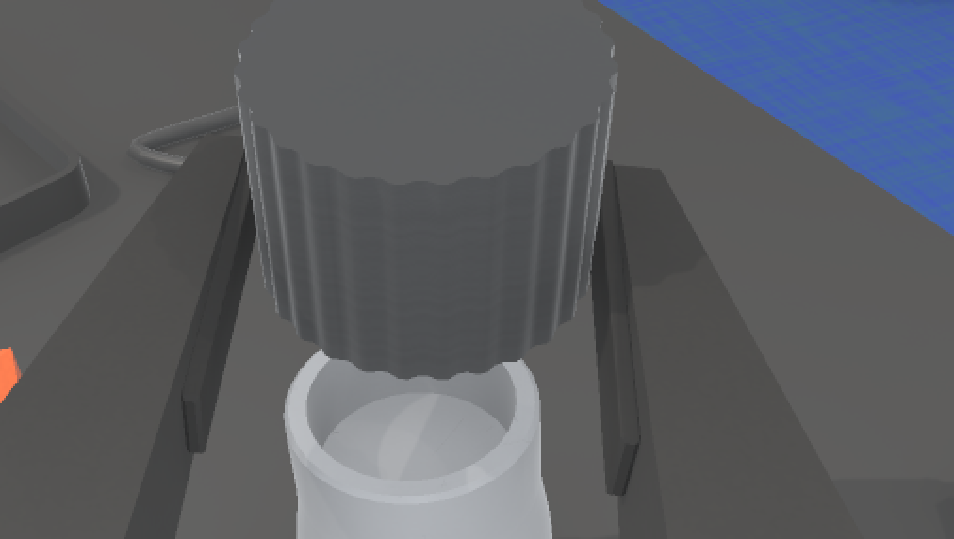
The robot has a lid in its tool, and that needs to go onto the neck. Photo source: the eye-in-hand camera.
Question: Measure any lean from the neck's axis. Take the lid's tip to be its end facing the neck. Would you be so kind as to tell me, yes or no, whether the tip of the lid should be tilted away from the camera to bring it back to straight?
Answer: No

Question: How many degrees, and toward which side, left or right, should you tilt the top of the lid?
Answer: 3 degrees, left

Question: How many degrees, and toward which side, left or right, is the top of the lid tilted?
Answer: 3 degrees, right

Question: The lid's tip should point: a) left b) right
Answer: b

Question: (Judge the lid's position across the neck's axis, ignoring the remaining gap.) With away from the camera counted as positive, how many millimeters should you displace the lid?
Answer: -3.7 mm

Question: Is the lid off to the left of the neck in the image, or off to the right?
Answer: It's off to the right.
